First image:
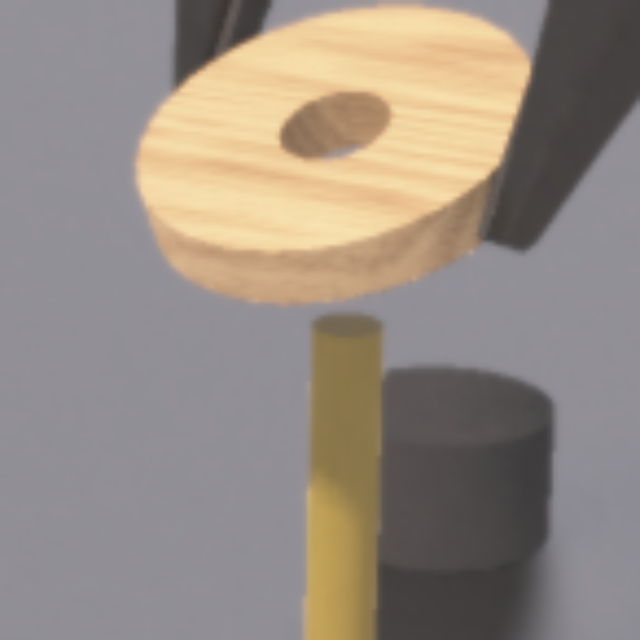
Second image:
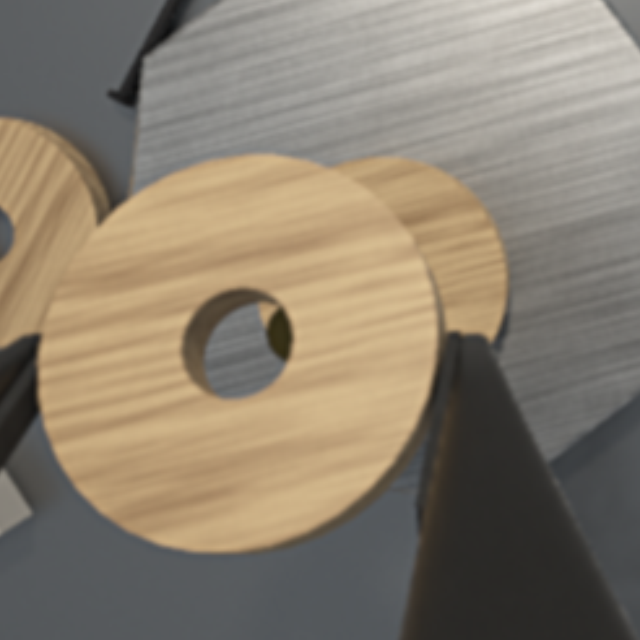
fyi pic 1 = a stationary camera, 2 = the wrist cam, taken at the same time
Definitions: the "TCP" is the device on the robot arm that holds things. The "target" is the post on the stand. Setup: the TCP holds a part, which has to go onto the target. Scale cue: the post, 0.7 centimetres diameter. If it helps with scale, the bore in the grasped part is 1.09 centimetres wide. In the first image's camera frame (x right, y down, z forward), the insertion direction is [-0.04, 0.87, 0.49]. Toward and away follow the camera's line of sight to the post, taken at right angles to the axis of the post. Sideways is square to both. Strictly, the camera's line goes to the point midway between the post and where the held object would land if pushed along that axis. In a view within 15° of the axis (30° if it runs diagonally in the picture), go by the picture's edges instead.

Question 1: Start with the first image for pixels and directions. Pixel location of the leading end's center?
(350, 180)
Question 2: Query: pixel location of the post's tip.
(347, 324)
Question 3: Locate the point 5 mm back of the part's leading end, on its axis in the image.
(338, 136)
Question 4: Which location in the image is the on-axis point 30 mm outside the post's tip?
(355, 18)
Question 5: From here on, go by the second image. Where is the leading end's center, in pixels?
(257, 355)
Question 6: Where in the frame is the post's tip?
(296, 333)
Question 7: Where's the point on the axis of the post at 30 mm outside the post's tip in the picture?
(203, 388)
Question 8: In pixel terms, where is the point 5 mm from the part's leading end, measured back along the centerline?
(241, 345)
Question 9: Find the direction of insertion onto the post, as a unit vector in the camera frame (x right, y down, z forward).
[0.02, -0.05, 1.00]
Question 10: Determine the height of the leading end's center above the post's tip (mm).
14.4 mm
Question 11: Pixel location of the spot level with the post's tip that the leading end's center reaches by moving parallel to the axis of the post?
(296, 332)
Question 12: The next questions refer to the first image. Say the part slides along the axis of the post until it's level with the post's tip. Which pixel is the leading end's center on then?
(347, 325)
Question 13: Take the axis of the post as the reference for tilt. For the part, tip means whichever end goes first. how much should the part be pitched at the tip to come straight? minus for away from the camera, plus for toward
+16.6°
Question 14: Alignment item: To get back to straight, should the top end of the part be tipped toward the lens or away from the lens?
The top end should be tipped 16.6° away from the lens.
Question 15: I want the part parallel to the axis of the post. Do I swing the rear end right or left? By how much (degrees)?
Right, 14.4°
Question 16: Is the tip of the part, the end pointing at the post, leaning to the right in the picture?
Yes
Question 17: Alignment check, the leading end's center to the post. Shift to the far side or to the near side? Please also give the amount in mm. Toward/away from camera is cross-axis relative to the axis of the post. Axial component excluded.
0.0 mm
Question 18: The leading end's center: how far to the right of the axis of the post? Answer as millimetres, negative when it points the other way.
0.0
